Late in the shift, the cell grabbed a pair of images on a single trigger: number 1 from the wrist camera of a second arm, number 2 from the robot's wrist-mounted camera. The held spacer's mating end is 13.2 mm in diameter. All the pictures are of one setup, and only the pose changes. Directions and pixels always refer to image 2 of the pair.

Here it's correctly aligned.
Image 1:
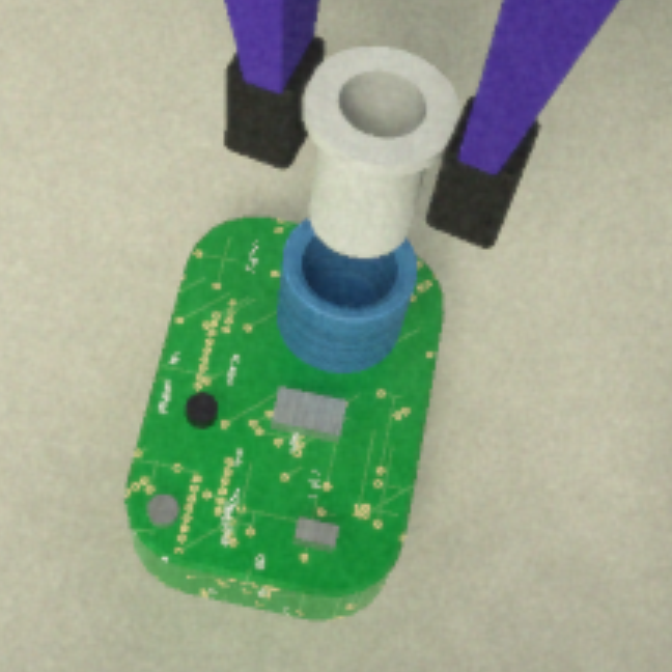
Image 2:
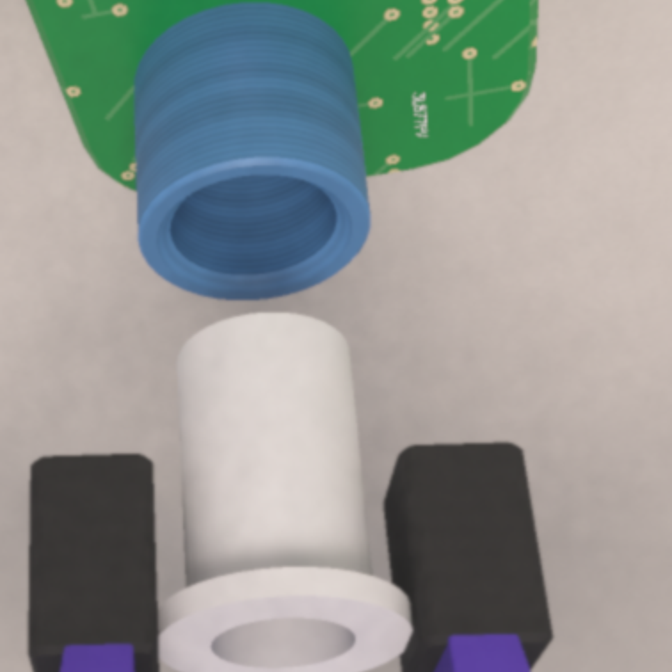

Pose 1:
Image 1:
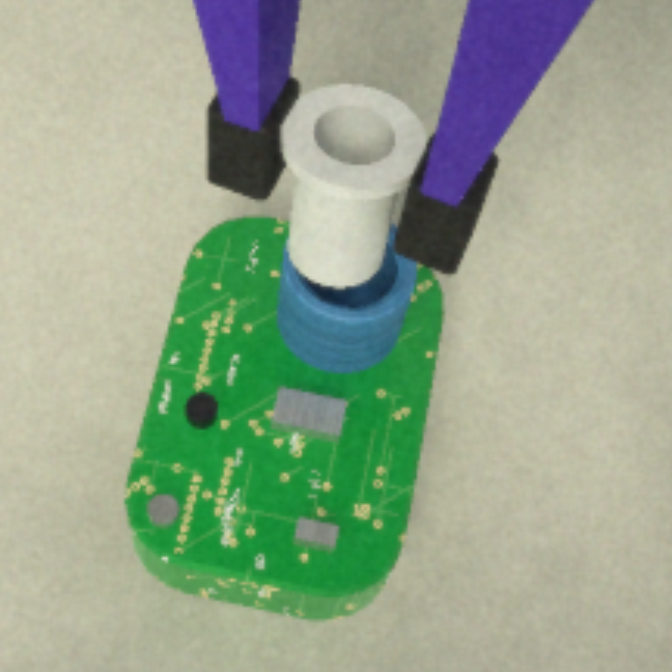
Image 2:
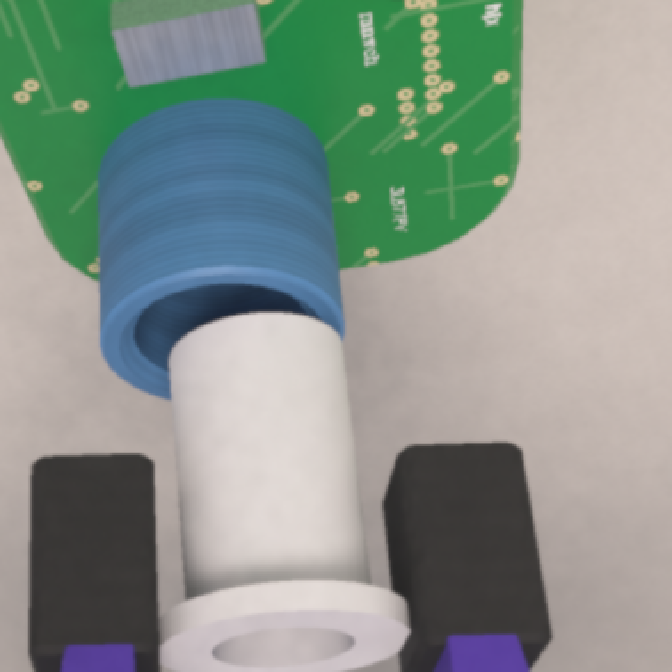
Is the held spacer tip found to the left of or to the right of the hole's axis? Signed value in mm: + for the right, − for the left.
2.5
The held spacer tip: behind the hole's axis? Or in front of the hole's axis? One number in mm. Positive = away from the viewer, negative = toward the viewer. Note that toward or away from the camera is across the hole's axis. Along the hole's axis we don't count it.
0.7
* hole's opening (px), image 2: (221, 344)
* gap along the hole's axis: 0.8 mm

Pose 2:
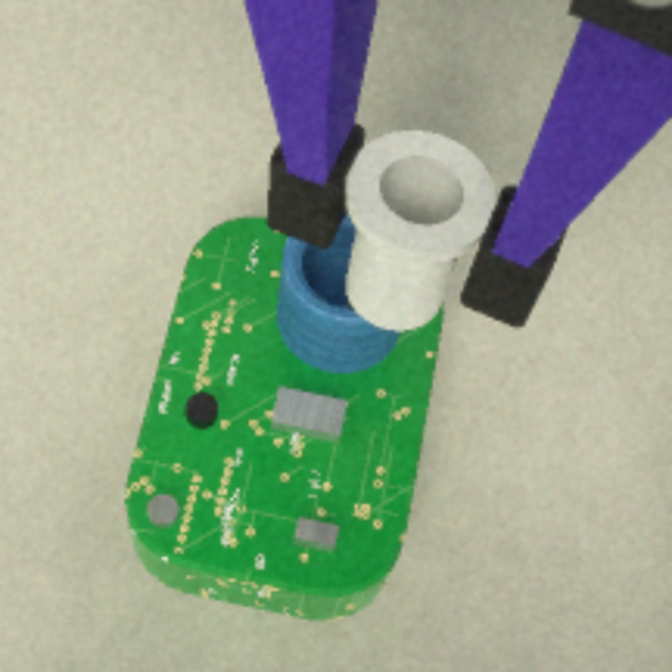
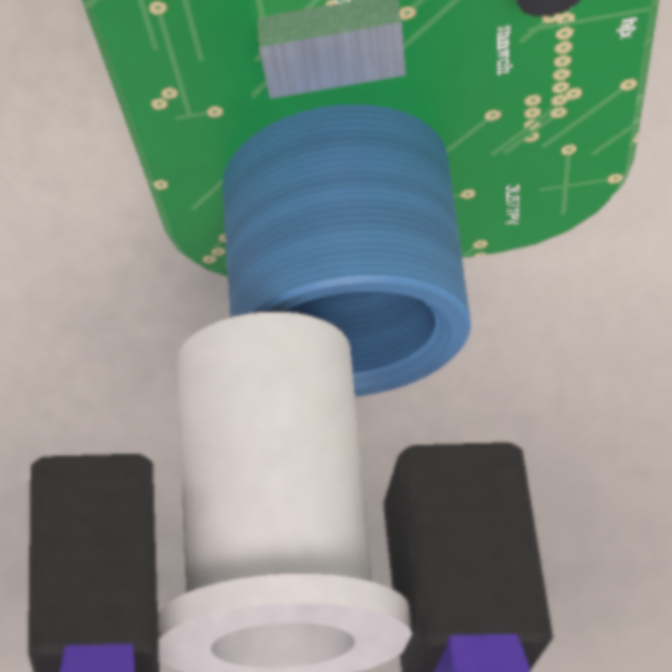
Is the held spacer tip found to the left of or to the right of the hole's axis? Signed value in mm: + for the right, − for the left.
-6.8
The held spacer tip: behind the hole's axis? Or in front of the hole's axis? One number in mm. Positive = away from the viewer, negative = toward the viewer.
-3.8
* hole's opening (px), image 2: (350, 344)
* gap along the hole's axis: 2.5 mm

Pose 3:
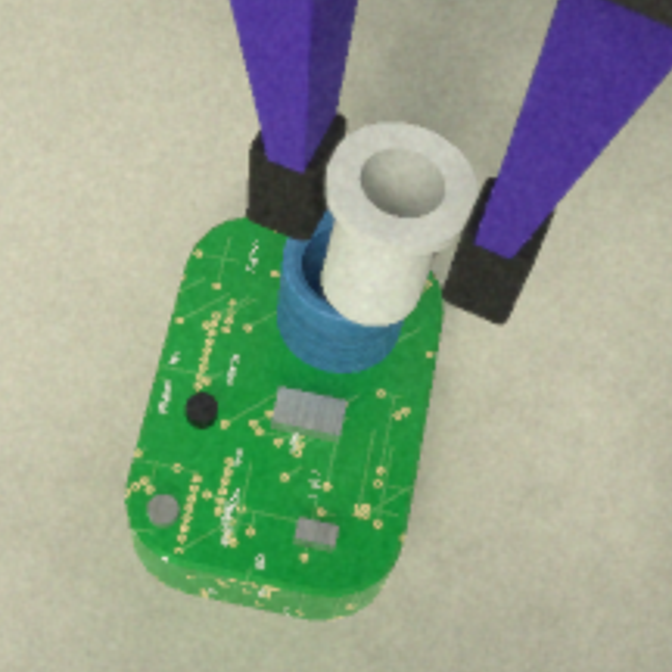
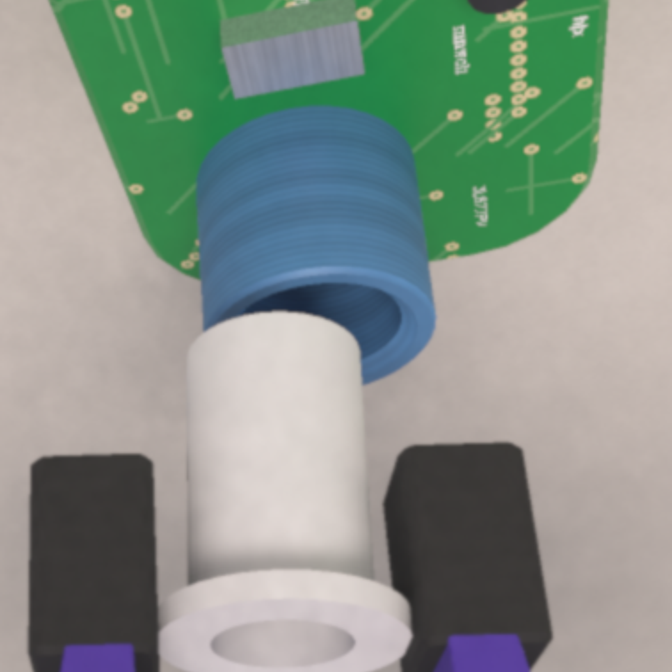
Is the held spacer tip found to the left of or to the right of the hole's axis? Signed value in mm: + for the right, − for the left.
-3.8
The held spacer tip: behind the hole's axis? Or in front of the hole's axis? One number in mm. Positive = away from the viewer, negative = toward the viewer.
-5.2
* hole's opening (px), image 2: (319, 338)
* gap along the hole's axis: 4.7 mm

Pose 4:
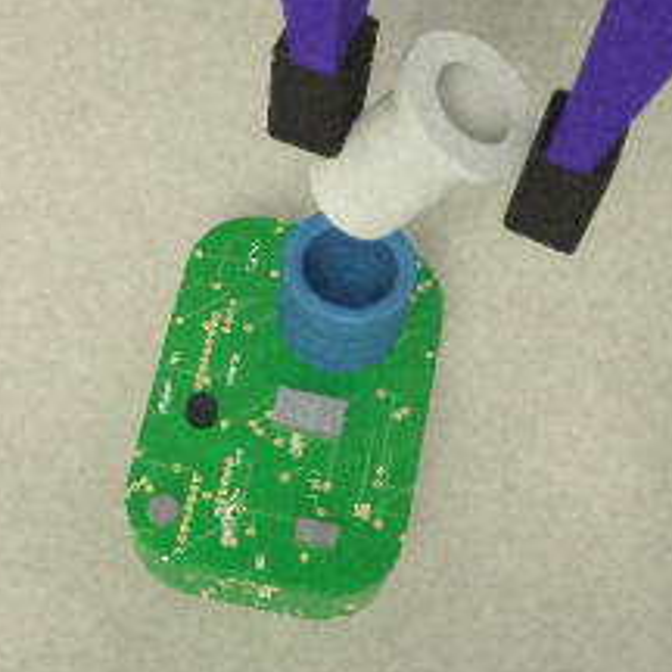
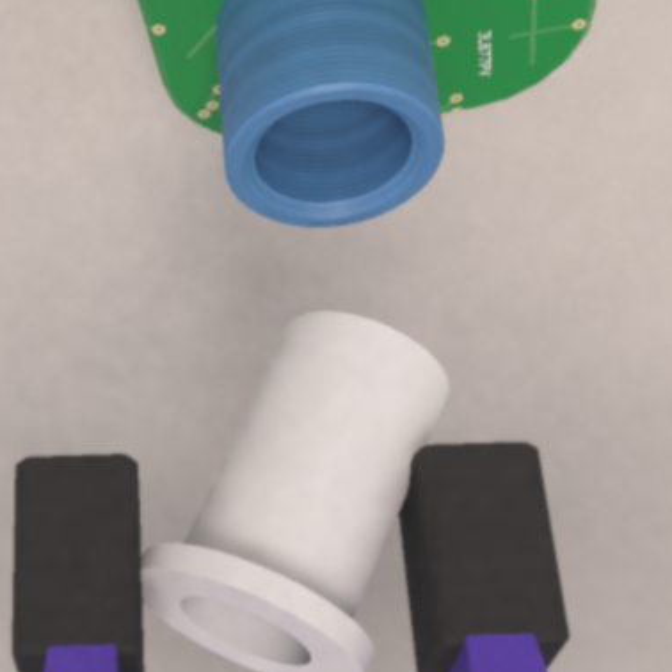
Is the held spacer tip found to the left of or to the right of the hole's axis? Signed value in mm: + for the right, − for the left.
0.8
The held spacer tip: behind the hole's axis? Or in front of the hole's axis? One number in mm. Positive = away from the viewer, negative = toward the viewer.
-4.0
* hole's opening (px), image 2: (333, 163)
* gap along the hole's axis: 22.6 mm

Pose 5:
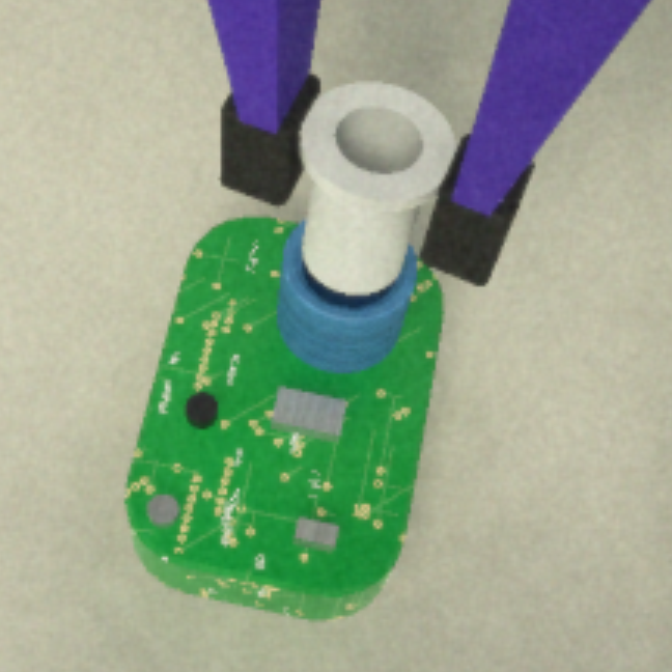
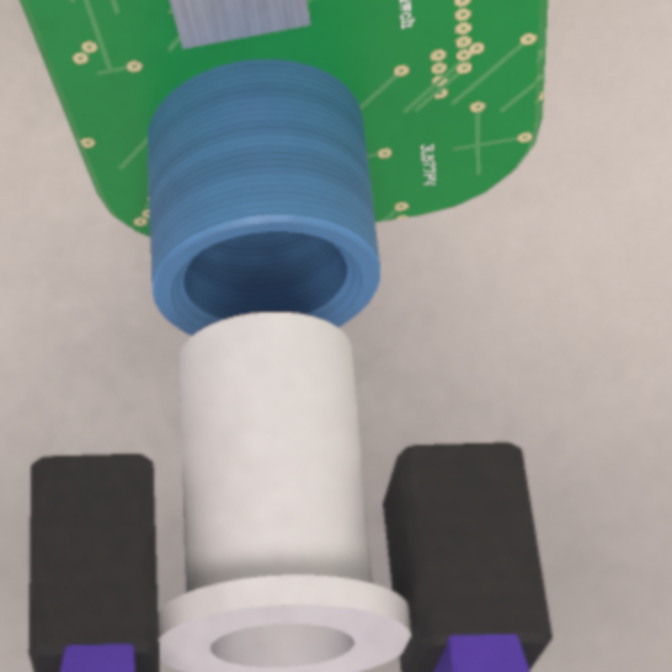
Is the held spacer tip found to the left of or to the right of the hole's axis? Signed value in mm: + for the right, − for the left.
-0.5
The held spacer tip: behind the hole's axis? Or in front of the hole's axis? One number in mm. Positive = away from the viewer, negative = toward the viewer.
-4.1
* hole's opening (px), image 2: (265, 289)
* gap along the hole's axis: 9.0 mm
